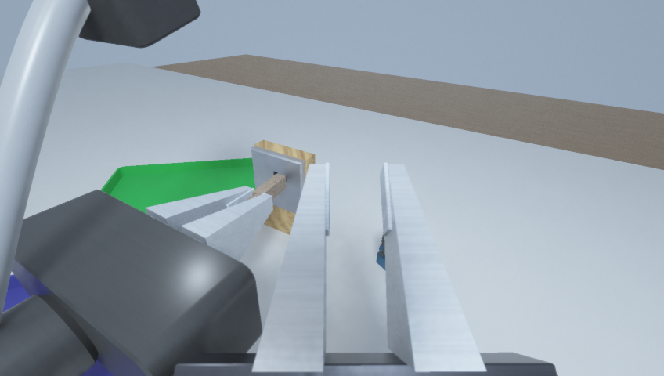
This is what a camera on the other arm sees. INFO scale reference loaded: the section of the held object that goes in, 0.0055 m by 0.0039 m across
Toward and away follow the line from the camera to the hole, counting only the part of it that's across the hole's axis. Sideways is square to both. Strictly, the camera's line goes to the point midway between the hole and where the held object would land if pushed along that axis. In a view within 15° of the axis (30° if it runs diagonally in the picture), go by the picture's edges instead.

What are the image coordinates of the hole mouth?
(275, 174)

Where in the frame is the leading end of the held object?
(284, 178)

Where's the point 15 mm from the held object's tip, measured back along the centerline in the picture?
(274, 185)

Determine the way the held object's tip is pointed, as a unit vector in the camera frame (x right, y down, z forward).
[0.40, -0.46, 0.79]

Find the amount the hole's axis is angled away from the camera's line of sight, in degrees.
48 degrees

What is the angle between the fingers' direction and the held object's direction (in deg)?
6 degrees

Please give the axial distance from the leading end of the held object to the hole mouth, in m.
0.000 m

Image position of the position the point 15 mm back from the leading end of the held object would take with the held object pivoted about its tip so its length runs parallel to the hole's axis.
(273, 185)

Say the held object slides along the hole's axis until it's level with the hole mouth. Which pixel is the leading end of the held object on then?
(284, 177)

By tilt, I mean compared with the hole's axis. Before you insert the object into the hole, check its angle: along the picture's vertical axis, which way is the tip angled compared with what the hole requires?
Up

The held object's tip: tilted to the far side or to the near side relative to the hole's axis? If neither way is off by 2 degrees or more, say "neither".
Far side

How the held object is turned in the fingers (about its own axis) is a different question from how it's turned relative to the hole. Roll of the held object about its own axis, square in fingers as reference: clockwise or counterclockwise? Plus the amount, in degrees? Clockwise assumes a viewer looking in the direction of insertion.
Unclear from this view: somewhere between 31 degrees clockwise and 25 degrees counterclockwise. A closer look or another angle would help.

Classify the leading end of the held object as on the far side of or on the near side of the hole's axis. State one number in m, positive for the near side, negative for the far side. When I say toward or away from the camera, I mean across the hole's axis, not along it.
+0.007

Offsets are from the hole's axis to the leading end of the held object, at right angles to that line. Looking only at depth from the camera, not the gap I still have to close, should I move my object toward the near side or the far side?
Toward the far side.

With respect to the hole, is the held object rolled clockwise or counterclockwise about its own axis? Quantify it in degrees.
Unclear from this view: probably between 39 degrees clockwise and 18 degrees counterclockwise. I'd look again from closer, or from another side.
